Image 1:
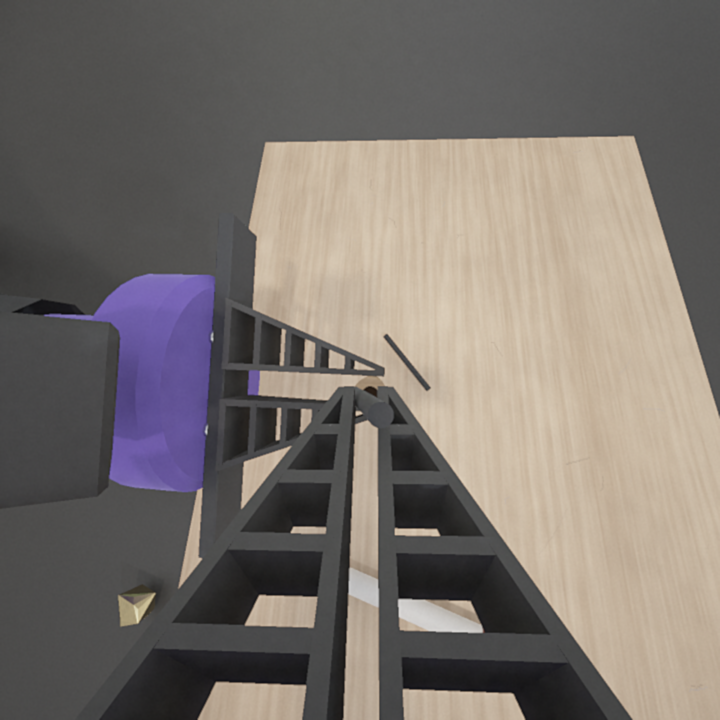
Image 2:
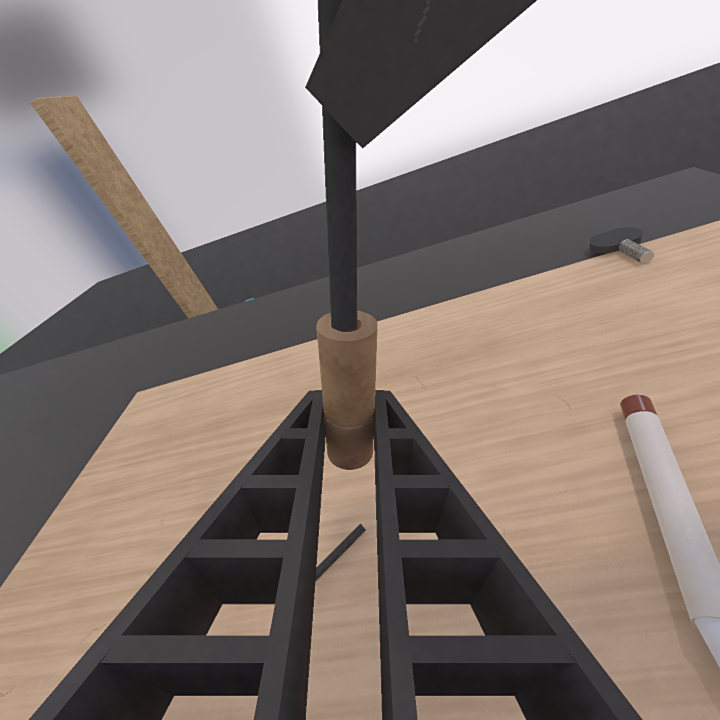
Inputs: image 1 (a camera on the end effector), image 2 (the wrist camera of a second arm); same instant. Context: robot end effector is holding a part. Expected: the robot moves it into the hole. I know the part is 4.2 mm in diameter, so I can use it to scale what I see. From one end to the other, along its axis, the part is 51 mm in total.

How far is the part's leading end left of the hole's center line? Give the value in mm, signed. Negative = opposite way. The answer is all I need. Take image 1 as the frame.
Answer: +4.8

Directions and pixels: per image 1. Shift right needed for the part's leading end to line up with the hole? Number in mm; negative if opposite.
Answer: +4.8

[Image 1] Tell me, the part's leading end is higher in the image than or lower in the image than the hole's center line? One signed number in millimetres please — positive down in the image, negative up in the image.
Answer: -0.5

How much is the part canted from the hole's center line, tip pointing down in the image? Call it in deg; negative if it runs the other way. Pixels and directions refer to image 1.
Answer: 0

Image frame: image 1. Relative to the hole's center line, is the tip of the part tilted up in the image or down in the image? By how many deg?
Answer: 0°

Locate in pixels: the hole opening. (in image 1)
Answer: (370, 394)

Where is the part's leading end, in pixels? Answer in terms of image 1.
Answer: (354, 393)

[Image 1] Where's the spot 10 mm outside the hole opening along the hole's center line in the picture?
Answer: (369, 396)

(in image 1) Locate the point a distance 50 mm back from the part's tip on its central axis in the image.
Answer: (379, 413)

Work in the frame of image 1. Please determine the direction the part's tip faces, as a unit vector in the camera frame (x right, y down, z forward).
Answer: [-0.10, 0.03, 0.99]

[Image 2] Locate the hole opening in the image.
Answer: (347, 324)

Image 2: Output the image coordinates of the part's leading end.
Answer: (344, 325)

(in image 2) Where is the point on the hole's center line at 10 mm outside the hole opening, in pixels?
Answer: (345, 270)

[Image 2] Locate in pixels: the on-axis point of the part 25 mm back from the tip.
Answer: (339, 144)

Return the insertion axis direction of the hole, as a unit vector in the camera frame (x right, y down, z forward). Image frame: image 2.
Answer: [0.00, 0.81, 0.59]

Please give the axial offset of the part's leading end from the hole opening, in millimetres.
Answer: 2.6 mm

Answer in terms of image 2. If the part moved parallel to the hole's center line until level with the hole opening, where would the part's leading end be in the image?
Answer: (344, 339)

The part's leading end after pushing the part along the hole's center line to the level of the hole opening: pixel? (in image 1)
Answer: (354, 392)

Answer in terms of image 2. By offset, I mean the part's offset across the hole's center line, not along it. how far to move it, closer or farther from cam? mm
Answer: farther, 4.8 mm

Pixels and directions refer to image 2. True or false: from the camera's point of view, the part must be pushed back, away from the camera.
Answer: True
